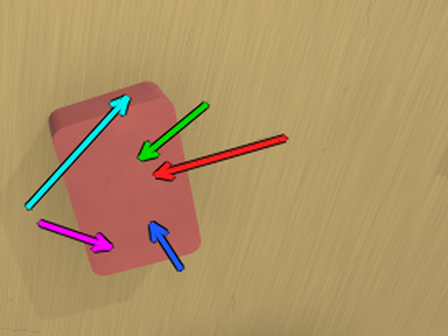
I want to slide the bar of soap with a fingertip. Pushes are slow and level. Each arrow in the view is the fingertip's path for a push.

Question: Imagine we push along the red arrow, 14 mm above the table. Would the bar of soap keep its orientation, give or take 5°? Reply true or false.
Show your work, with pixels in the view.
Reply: The push goes from [284, 138] to [157, 174].
In the view, it goes mostly left.
The center of mass is at [124, 182].
The push's line passes through the center of mass.
Pushing left, through the center of mass, slides it with almost no turn.
Answer: true
